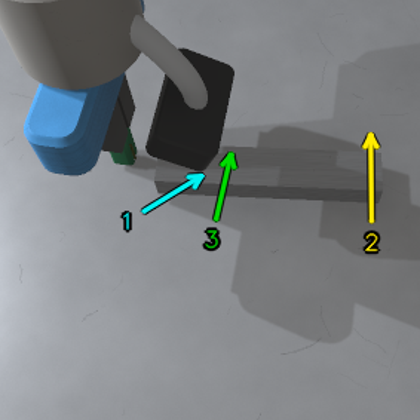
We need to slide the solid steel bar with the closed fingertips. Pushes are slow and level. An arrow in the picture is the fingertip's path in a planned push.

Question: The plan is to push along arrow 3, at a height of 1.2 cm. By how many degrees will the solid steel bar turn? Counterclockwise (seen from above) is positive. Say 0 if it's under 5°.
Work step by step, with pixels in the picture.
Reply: The push goes from [216, 219] to [231, 154].
In the picture, it goes mostly up.
The center of mass is at [268, 173].
The push's line passes left of the center of mass.
Pushing up, left of the center of mass, turns it clockwise.
Answer: -23
